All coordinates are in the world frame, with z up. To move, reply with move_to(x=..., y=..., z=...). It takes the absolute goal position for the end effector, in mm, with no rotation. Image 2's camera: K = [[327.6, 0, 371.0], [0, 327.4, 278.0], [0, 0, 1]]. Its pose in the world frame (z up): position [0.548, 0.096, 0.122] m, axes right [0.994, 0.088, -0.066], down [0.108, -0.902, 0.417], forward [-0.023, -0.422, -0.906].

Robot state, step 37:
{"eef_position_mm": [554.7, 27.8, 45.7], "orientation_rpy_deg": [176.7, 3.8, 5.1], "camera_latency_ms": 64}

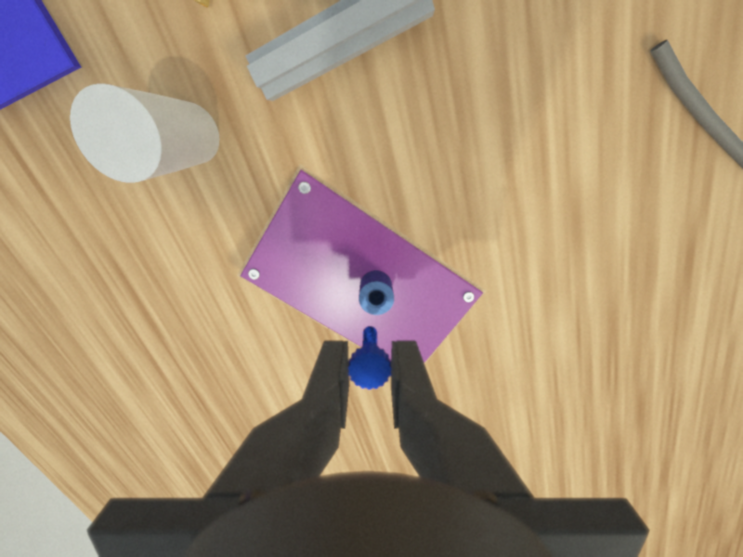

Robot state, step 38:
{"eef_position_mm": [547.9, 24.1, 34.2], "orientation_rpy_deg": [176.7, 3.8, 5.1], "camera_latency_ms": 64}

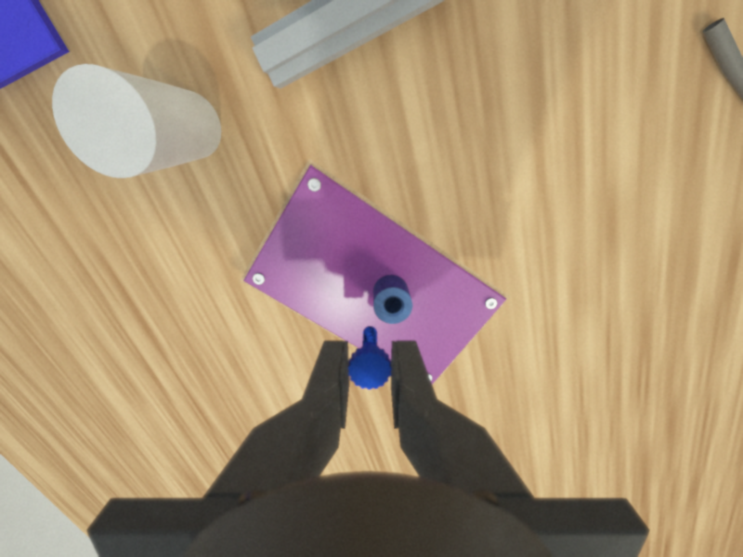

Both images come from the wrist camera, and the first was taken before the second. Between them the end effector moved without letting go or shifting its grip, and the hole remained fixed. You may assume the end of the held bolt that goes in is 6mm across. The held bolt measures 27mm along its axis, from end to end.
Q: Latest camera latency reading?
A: 64 ms
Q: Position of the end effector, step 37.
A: [554.7, 27.8, 45.7]
